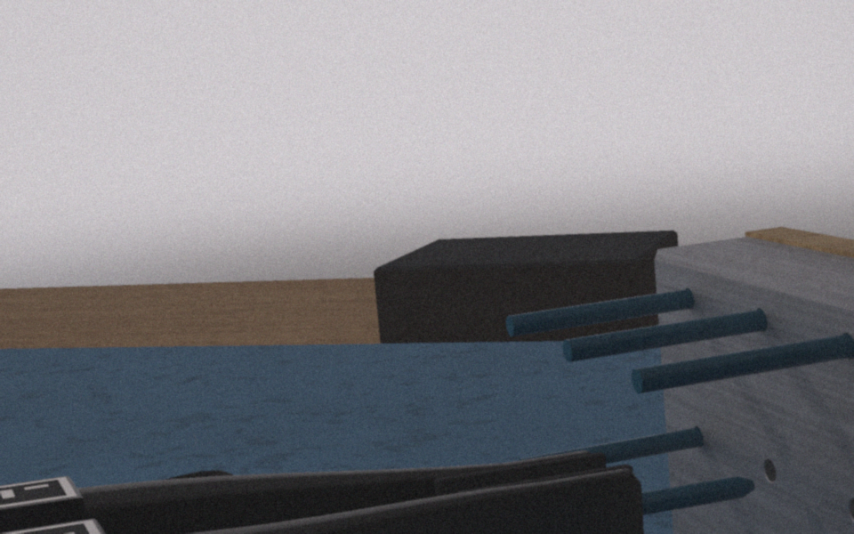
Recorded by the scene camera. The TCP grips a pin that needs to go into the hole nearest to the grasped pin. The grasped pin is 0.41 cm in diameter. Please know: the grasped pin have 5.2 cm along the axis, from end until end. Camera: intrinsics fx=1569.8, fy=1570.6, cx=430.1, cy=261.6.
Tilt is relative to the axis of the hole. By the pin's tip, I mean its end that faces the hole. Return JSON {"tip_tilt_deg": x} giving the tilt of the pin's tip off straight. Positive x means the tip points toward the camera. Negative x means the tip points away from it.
{"tip_tilt_deg": 10}

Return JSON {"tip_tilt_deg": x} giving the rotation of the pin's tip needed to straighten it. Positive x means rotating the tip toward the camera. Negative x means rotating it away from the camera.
{"tip_tilt_deg": -10}

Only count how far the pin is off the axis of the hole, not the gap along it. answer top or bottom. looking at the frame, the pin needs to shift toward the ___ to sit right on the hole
top

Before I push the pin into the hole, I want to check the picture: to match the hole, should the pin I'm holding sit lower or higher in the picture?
higher

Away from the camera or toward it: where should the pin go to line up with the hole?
Away from it

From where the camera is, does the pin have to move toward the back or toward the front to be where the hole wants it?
back

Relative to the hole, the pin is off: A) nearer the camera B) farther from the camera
A
